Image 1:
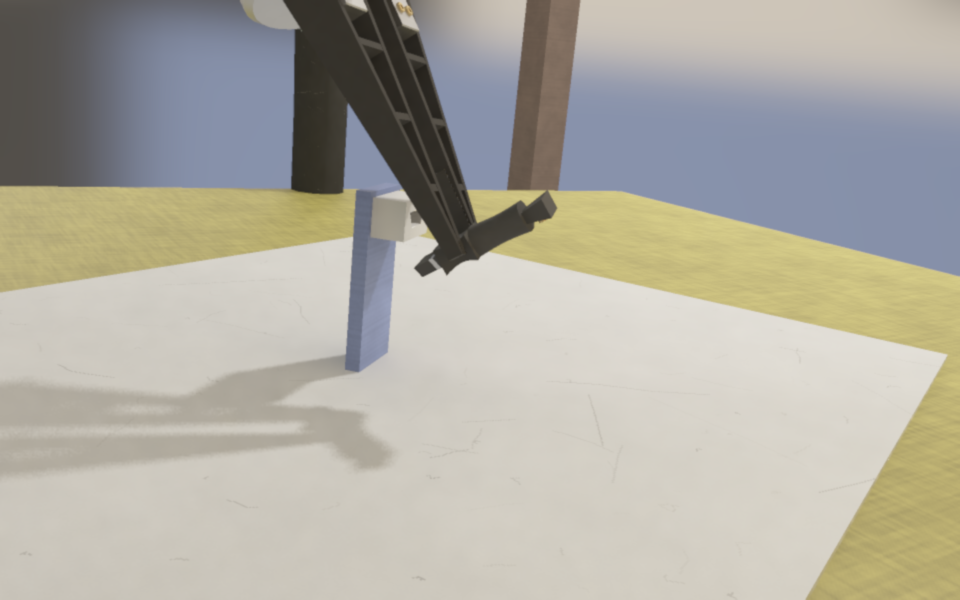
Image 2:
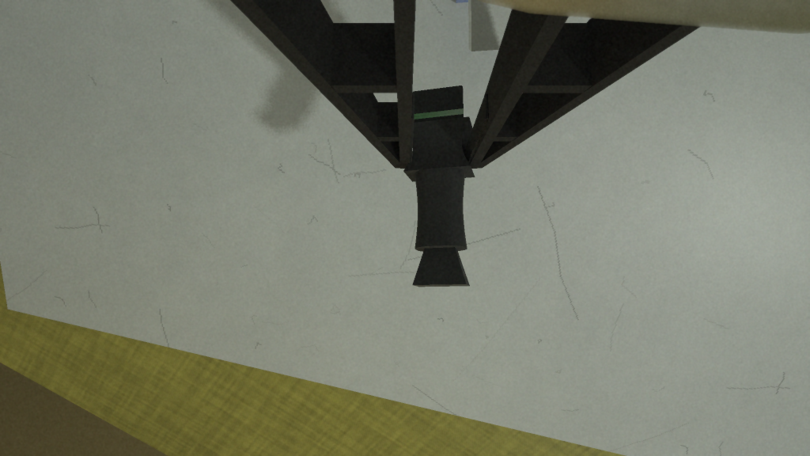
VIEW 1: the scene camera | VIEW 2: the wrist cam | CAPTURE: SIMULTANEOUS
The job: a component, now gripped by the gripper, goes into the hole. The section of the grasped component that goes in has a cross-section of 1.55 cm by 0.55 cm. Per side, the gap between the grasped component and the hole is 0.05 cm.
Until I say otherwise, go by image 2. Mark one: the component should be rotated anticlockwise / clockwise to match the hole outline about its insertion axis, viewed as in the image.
clockwise
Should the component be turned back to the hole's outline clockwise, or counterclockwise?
clockwise
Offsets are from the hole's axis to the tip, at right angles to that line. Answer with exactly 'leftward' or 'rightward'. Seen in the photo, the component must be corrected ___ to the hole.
rightward
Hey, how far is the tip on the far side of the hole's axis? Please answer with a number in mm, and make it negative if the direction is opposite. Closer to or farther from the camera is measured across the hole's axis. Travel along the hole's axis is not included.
14
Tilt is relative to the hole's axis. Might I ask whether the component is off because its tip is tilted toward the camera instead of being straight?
No
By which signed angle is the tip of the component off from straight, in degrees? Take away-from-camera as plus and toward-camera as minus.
+34°
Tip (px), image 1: (422, 267)
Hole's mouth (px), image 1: (416, 218)
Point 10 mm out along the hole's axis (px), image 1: (439, 221)
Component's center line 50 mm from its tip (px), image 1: (529, 213)
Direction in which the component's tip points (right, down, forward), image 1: [-0.84, 0.40, 0.36]
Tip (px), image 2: (438, 92)
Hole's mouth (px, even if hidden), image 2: (523, 46)
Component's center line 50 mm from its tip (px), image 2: (441, 255)
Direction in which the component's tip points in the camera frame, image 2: [0.00, -0.98, 0.19]
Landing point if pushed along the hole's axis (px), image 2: (437, 50)
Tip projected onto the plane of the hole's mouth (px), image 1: (394, 263)
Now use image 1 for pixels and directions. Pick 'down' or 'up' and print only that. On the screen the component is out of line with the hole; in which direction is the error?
down
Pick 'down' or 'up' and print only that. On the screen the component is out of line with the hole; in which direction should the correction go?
up
